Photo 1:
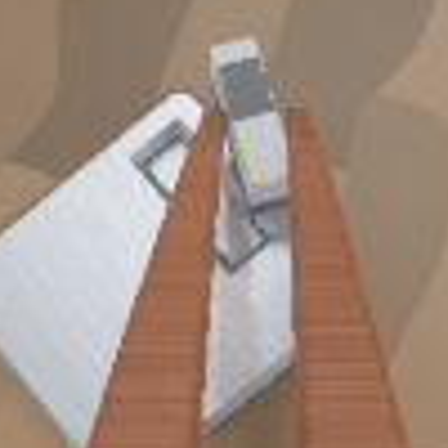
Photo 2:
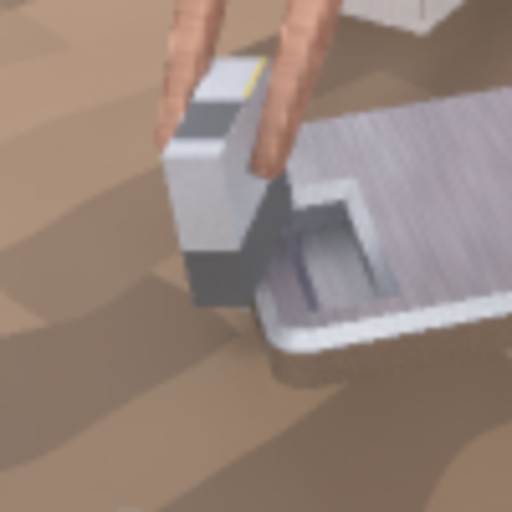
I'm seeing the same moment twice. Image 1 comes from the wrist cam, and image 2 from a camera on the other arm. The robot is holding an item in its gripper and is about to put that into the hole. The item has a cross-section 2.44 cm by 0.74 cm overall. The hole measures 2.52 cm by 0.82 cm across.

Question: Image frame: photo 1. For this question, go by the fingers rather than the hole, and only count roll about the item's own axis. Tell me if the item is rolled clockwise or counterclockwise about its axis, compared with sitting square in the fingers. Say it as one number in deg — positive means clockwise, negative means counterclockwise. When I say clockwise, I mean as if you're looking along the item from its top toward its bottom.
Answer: -16.5
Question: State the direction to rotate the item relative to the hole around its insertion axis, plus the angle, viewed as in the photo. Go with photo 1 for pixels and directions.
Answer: counterclockwise, 24.1°
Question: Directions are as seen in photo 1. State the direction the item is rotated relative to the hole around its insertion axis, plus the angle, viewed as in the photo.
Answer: clockwise, 24.1°
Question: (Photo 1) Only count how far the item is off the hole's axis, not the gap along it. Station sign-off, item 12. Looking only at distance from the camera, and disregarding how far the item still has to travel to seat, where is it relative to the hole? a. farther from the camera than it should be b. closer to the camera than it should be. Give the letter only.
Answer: a
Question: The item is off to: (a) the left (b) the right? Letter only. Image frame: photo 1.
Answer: b
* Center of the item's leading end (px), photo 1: (249, 148)
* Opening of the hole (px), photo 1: (203, 195)
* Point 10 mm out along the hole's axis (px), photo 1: (198, 181)
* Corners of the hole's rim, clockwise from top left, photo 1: (142, 158), (176, 130), (266, 232), (231, 262)
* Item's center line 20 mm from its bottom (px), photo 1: (252, 114)
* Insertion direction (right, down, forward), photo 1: [0.04, 0.36, 0.93]
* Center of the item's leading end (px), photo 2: (245, 255)
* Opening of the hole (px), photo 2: (332, 241)
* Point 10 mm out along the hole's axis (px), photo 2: (326, 178)
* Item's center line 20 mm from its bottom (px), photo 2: (219, 122)
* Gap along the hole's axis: 1 mm
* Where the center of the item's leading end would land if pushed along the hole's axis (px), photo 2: (246, 262)
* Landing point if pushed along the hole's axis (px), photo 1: (250, 150)
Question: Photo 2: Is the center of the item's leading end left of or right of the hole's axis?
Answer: Left
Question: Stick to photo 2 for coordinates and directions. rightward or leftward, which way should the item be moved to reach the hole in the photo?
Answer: rightward
